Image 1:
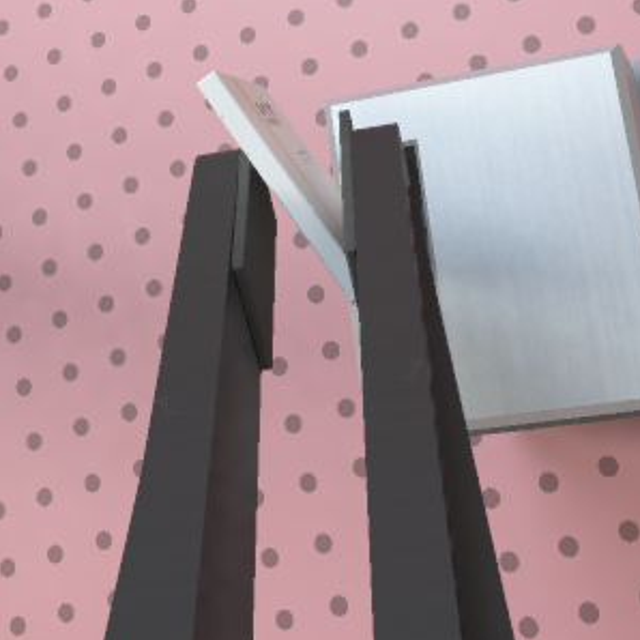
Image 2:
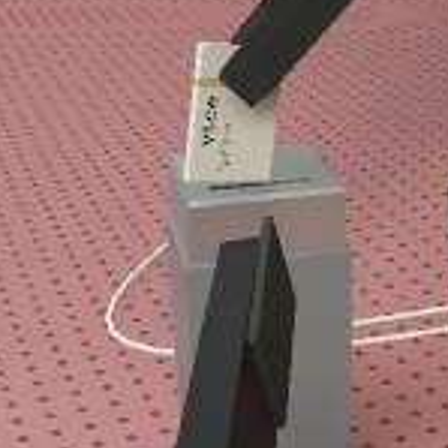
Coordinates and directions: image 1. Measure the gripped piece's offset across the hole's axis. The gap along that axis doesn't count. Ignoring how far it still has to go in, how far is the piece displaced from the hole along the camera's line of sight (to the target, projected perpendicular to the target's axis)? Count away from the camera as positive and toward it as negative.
+12 mm
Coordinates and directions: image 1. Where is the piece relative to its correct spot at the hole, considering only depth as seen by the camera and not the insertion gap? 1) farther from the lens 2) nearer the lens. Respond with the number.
1
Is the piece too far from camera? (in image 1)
Yes
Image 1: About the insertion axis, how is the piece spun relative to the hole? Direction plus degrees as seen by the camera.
CCW 27°
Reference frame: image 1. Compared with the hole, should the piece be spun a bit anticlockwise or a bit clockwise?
clockwise
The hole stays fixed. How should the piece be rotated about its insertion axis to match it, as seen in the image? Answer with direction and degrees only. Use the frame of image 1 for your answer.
clockwise 27 degrees
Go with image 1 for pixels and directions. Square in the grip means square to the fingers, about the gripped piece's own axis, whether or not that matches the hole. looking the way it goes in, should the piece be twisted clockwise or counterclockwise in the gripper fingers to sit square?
clockwise
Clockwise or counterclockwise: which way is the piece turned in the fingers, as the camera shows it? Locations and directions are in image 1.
counterclockwise
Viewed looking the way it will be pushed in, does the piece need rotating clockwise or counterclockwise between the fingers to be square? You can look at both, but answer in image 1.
clockwise
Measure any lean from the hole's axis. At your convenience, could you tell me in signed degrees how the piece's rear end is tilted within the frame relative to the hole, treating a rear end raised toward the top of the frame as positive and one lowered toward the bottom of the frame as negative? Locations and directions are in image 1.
-4°
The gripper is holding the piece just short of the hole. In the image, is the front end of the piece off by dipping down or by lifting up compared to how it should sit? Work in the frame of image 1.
up
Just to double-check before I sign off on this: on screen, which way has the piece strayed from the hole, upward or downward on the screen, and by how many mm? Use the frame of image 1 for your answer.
Upward, 5 mm
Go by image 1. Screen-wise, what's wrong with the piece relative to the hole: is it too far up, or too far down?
It's too far up on the screen.
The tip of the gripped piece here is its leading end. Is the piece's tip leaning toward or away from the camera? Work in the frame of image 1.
It's leaning away from the camera.
